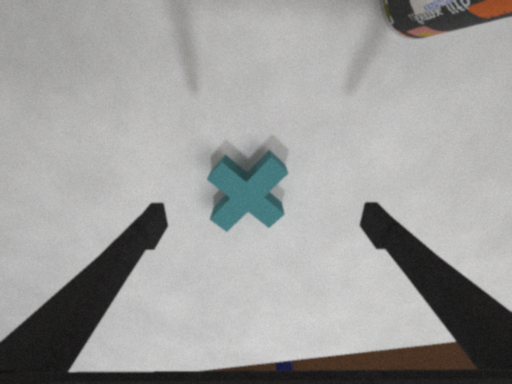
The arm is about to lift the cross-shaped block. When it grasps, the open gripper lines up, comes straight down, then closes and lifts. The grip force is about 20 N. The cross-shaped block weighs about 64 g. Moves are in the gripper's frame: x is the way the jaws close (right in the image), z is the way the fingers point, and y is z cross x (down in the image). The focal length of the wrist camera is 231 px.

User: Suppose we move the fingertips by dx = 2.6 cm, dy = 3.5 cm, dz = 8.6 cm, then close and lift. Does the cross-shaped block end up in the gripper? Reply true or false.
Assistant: false

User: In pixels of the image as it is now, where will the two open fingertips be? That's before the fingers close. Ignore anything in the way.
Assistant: (230, 198) and (343, 198)

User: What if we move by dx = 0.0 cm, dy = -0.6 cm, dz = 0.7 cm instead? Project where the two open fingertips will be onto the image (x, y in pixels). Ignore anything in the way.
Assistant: (168, 199) and (358, 199)

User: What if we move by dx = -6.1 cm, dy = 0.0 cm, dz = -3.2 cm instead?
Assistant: (0, 253) and (252, 252)

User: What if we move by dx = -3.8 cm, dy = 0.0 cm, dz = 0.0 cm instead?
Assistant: (97, 214) and (293, 214)

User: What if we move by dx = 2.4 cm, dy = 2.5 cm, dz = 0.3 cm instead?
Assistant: (214, 246) and (389, 246)
